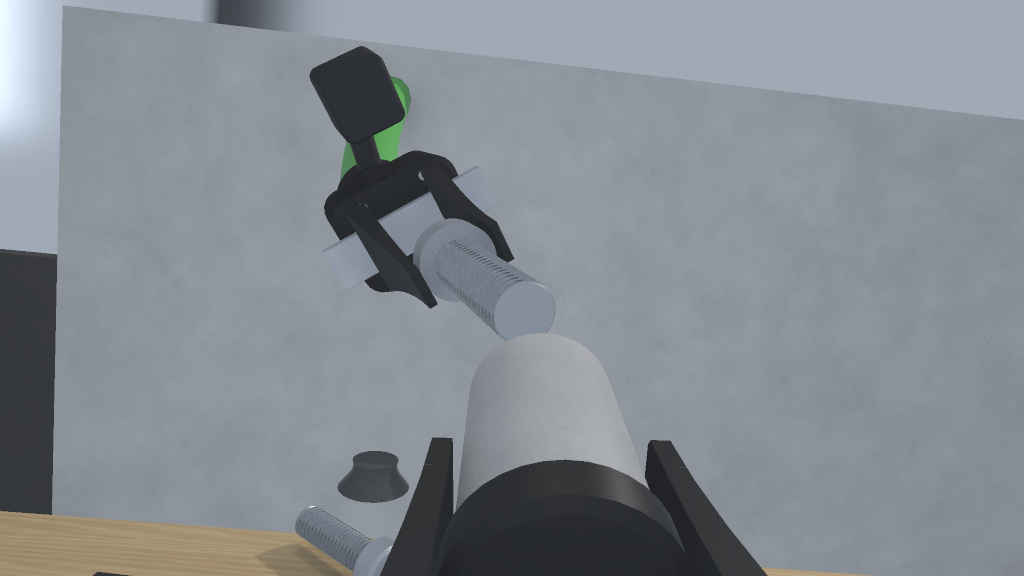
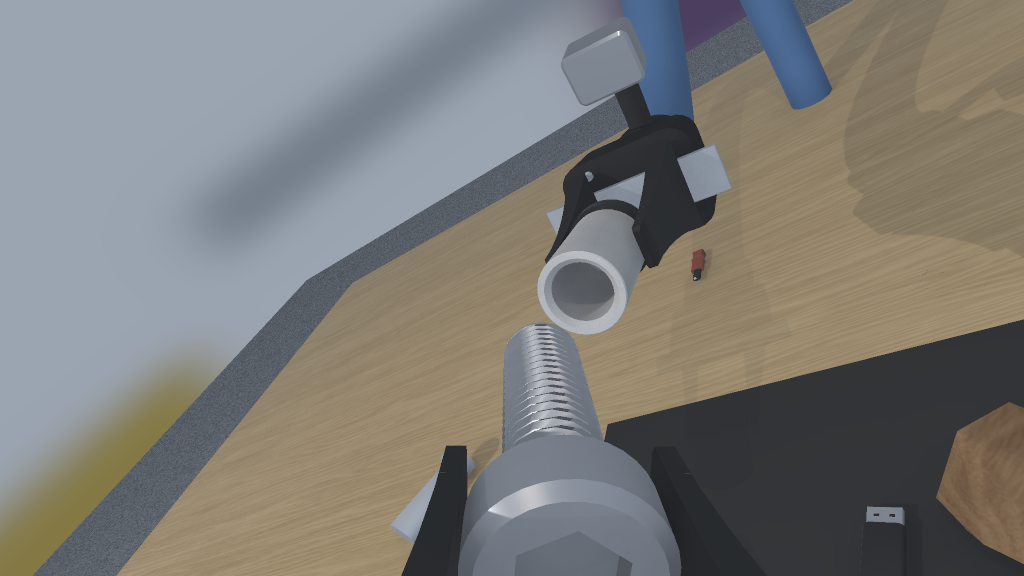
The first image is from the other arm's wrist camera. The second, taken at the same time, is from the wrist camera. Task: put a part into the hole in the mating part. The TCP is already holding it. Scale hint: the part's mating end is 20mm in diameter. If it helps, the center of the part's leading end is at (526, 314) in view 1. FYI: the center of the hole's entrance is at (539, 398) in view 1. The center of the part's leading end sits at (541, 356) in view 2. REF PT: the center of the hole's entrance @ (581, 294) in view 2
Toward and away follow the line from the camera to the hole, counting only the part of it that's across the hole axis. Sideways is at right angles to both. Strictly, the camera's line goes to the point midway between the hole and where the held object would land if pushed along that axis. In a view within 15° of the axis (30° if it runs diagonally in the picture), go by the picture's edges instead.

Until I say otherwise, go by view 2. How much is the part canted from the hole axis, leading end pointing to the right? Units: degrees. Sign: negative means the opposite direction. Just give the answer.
-14.0
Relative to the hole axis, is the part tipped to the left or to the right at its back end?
Right
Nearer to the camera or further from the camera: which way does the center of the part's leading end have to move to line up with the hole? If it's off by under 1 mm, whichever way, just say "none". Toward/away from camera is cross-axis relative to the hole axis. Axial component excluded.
Further
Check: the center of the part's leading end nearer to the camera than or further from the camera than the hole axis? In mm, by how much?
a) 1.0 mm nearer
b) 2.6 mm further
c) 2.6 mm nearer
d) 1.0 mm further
c
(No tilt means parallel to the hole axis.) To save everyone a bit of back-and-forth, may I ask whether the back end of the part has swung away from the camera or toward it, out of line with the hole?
Toward
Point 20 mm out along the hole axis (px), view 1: (535, 359)
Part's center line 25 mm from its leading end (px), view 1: (496, 291)
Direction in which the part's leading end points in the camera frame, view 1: [0.37, 0.26, -0.89]
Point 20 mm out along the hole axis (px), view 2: (565, 321)
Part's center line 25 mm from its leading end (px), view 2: (546, 400)
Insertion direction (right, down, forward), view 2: [0.33, -0.40, 0.86]
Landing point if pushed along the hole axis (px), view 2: (581, 286)
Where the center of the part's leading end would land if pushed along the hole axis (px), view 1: (533, 387)
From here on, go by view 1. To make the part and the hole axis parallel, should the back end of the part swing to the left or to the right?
Right
